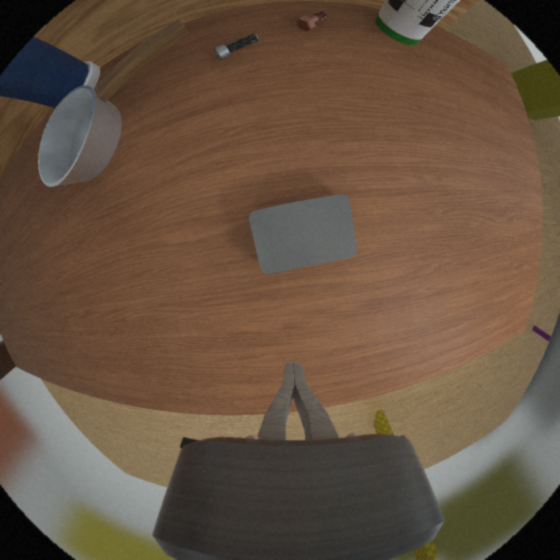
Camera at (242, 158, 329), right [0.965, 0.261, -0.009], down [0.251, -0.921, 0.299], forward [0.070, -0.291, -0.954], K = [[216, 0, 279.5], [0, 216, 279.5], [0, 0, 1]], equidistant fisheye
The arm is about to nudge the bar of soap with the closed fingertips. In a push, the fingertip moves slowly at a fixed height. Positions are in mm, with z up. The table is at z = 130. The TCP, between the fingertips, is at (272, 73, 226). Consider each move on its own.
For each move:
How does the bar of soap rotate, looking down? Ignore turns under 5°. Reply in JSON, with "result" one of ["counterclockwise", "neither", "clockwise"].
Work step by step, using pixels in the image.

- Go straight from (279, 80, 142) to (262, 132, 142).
Center of mass: (303, 232)
Path: (297, 306) to (295, 249)
Looking along the push, its line passes 8 mm left of the center of mass.
Pushing on the left turns it clockwise.
Answer: {"result": "clockwise"}

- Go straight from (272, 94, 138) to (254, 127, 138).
Center of mass: (303, 232)
Path: (293, 289) to (285, 250)
Looking along the push, its line passes 18 mm left of the center of mass.
Pushing on the left turns it clockwise.
Answer: {"result": "clockwise"}

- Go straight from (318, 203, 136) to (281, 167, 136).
Center of mass: (303, 232)
Path: (372, 193) to (326, 217)
Looking along the push, its line passes 2 mm right of the center of mass.
That leaves almost no lever to turn it.
Answer: {"result": "neither"}

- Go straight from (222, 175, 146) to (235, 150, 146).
Center of mass: (303, 232)
Path: (263, 189) to (270, 221)
Looking along the push, its line passes 25 mm right of the center of mass.
Pushing on the right turns it counterclockwise.
Answer: {"result": "counterclockwise"}

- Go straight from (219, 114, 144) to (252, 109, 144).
Center of mass: (303, 232)
Path: (243, 256) to (277, 271)
Looking along the push, its line passes 40 mm right of the center of mass.
Pushing on the right turns it counterclockwise.
Answer: {"result": "counterclockwise"}

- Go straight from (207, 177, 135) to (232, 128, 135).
Center of mass: (303, 232)
Path: (248, 184) to (262, 244)
Looking along the push, its line passes 38 mm right of the center of mass.
Pushing on the right turns it counterclockwise.
Answer: {"result": "counterclockwise"}

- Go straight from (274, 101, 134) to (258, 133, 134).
Center of mass: (303, 232)
Path: (298, 282) to (290, 245)
Looking along the push, its line passes 13 mm left of the center of mass.
Pushing on the left turns it clockwise.
Answer: {"result": "clockwise"}

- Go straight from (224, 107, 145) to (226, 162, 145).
Center of mass: (303, 232)
Path: (246, 266) to (263, 205)
Looking along the push, its line passes 39 mm left of the center of mass.
Pushing on the left turns it clockwise.
Answer: {"result": "clockwise"}
